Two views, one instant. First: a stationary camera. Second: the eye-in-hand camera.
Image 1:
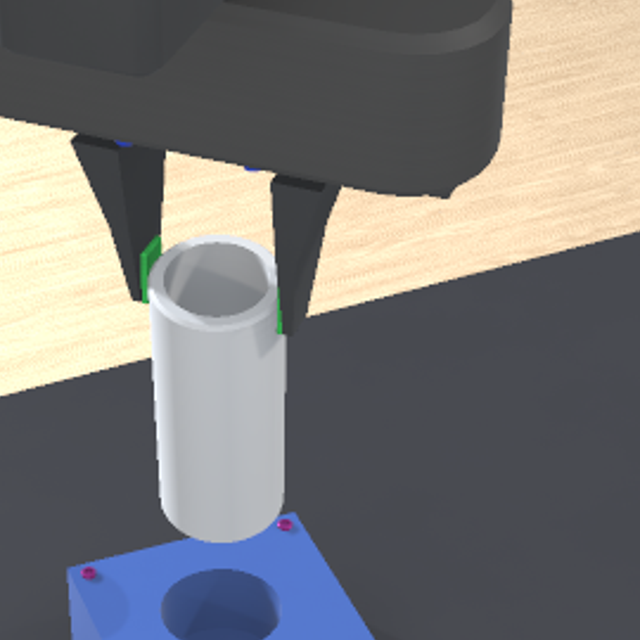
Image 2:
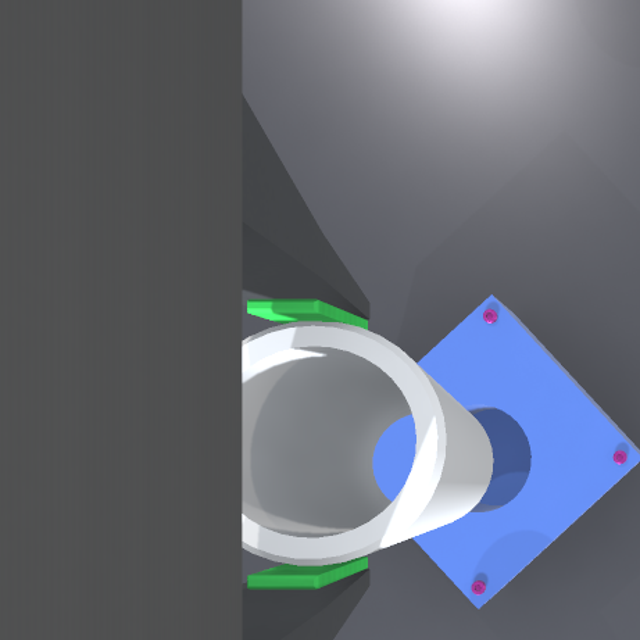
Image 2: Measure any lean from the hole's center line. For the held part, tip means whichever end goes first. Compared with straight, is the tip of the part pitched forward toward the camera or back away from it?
The tip is pitched back away from the camera.
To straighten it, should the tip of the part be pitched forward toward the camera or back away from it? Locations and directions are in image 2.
The tip should be pitched forward toward the camera.
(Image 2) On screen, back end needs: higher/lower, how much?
Lower, 3°
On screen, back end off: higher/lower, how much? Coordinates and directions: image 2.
Higher, 3°
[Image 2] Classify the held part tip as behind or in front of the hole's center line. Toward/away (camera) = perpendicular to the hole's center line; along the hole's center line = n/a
behind
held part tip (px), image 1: (222,494)
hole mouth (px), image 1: (221,609)
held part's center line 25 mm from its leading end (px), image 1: (220,439)
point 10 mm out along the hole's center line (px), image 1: (221,584)
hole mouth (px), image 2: (477,458)
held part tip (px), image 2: (426,462)
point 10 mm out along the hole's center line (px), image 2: (468,459)
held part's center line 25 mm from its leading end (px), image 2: (407,458)
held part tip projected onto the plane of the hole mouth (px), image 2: (473,458)
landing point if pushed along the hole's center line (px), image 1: (222,606)
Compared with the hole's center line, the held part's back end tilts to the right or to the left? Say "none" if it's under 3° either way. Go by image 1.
none
